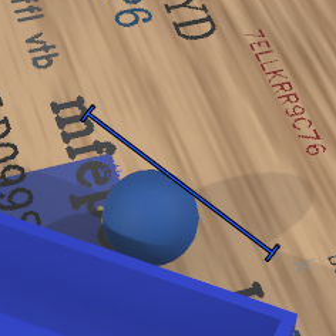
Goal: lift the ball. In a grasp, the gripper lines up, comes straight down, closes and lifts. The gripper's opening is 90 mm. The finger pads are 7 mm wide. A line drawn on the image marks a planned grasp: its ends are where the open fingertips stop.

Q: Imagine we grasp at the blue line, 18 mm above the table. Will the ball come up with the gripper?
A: No.
